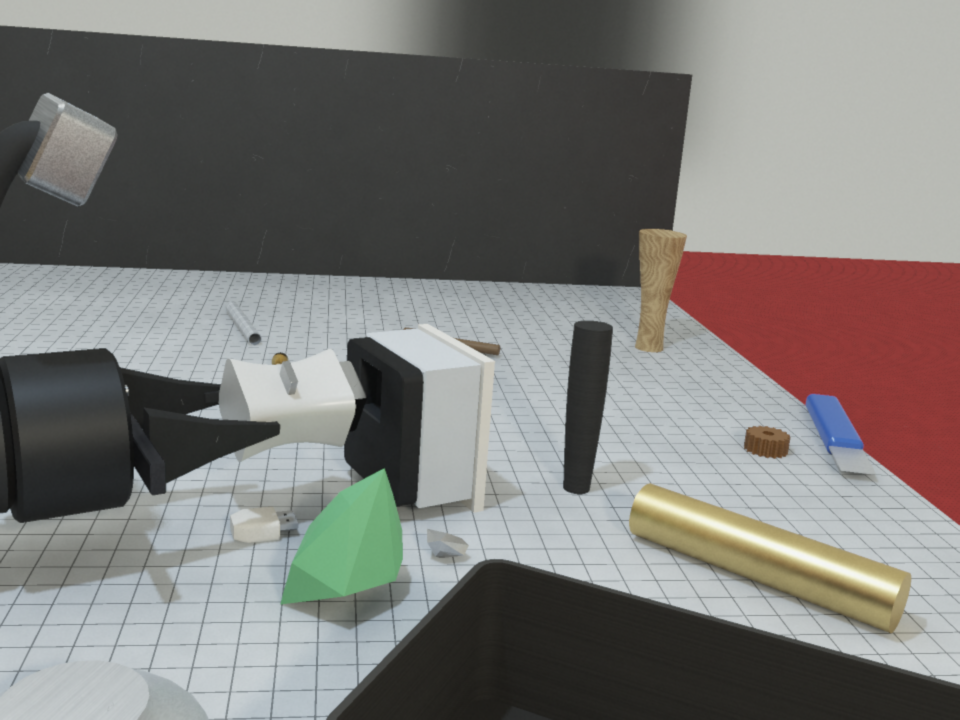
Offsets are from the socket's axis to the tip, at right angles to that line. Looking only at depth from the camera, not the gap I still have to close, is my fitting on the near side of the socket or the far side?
It's on the near side.
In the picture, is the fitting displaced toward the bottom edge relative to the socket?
Yes
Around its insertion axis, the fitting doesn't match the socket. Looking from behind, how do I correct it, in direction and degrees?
Counter-clockwise by 29.2°
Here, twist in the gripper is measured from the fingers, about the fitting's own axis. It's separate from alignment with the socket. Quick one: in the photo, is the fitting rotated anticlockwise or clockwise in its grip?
It's rotated clockwise in its grip.
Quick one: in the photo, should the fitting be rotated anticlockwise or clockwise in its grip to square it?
It should be rotated anticlockwise in its grip.
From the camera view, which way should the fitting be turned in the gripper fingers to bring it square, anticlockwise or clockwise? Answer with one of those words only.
anticlockwise
